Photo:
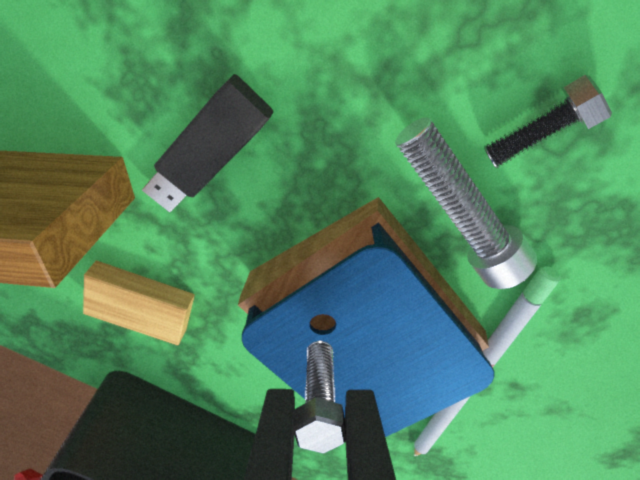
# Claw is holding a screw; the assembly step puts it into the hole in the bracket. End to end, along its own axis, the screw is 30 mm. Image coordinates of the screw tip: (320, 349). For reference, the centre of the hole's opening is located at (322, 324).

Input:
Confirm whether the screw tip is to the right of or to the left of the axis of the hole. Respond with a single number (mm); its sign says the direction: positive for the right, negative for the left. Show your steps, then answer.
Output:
Tip at (320, 349), hole at (322, 324)
Gap along the axis ≈ 11.1 mm
Pushed straight in, it lands at (320, 325)
Its miss has a component of 2.7 px to the left
Scale that way ≈ 3.09 px/mm
Offset = 2.7 / 3.09 = 0.9 mm
So: -0.9
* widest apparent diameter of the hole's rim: 27 px
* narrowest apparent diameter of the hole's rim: 21 px
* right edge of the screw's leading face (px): (332, 349)
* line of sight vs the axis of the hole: 41°
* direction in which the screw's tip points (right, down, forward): [0.00, -0.51, 0.86]
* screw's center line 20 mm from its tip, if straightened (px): (320, 403)
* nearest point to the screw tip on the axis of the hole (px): (323, 349)
